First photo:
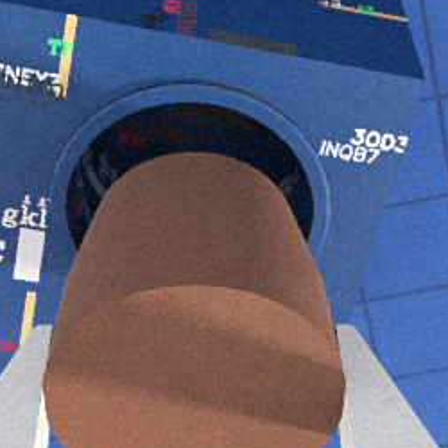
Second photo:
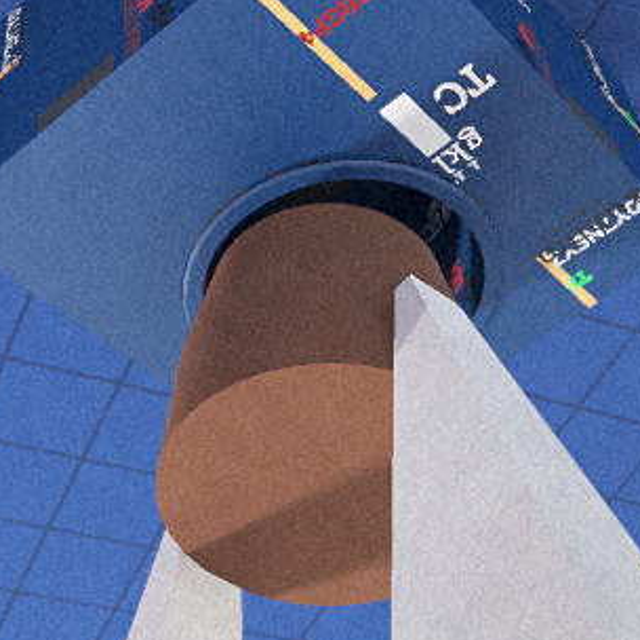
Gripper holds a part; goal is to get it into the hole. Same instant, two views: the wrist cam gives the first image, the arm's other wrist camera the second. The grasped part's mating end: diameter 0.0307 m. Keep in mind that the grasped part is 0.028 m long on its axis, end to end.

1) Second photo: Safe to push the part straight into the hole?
Not yet. Swing the part's rear end 5.3 degrees to the right and 3.3 degrees further from the camera, pivoting on its leading end. Shift the part 1.9 mm to the right and 1.1 mm further from the camera. Then guide it straight in.
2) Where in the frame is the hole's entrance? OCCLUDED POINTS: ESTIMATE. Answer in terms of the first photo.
(189, 213)
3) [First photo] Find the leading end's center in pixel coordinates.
(193, 233)
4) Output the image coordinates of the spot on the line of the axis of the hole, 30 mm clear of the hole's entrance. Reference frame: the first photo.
(181, 364)
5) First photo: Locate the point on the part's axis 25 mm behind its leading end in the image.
(194, 377)
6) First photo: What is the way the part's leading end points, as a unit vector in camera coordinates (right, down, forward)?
[0.00, -0.62, 0.79]
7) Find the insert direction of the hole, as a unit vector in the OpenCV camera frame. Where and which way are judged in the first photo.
[0.02, -0.53, 0.85]
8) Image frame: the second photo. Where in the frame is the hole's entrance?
(344, 291)
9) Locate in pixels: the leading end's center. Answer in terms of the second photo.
(327, 296)
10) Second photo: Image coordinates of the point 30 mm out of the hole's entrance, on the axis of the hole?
(382, 507)
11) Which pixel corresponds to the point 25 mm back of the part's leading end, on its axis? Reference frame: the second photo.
(330, 467)
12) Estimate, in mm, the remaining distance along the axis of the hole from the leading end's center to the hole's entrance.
1.5 mm
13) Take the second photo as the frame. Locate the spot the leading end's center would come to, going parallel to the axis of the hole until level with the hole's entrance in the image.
(326, 287)
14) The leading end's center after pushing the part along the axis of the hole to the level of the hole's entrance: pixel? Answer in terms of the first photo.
(194, 227)
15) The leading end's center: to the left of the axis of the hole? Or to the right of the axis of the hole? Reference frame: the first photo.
Right
